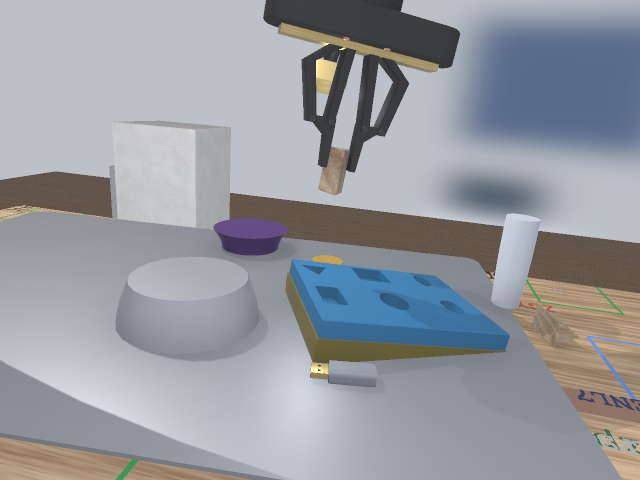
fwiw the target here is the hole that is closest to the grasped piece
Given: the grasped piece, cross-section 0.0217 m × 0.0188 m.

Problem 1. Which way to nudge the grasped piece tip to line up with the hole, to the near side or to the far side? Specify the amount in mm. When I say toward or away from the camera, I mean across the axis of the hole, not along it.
Hard to tell from this view: probably between 9.0 mm to the near side and 4.0 mm to the far side. I'd look again from closer, or from another side.
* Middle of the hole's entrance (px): (315, 268)
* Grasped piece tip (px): (331, 192)
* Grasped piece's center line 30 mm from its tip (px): (338, 158)
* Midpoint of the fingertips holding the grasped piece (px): (336, 168)
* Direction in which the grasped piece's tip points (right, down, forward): [-0.19, 0.95, 0.26]
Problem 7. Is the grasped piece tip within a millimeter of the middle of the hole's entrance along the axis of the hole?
No
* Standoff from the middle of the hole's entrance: 71.0 mm
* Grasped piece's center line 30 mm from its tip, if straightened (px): (338, 158)
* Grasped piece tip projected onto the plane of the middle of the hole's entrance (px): (315, 268)
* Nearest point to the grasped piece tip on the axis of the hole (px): (331, 192)
